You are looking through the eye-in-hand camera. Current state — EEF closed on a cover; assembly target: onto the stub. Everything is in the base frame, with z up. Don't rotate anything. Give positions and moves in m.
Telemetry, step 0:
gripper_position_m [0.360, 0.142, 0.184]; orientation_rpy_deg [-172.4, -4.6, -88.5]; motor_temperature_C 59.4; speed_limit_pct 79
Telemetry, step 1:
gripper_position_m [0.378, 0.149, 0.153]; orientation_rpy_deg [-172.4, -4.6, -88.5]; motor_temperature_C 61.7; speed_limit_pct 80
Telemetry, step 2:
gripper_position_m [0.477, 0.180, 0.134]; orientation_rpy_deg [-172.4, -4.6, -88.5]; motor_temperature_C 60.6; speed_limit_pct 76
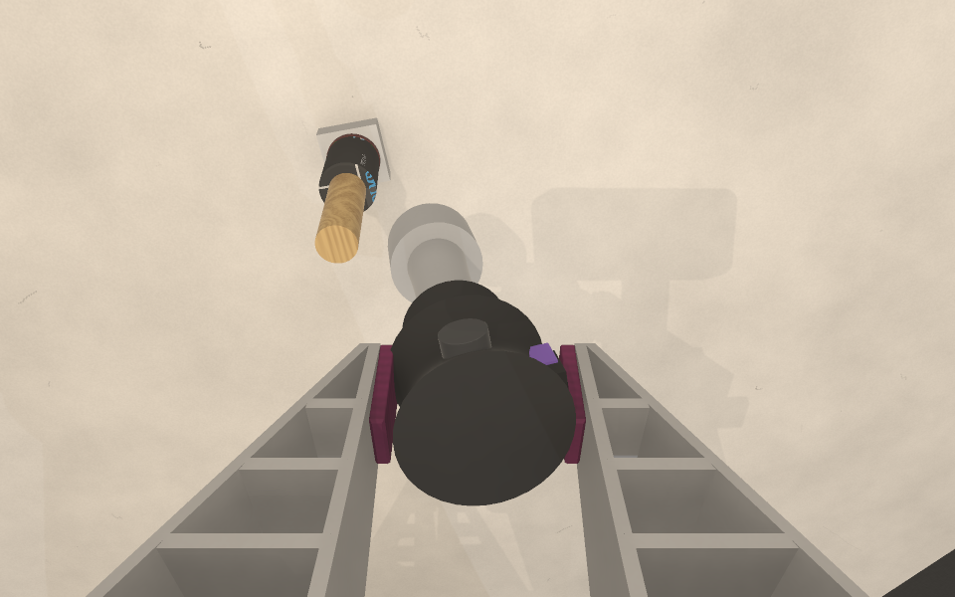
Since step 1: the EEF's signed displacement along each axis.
[0.099, 0.031, -0.019]

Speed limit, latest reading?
76%

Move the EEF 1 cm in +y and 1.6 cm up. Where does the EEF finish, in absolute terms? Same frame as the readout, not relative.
[0.477, 0.190, 0.150]
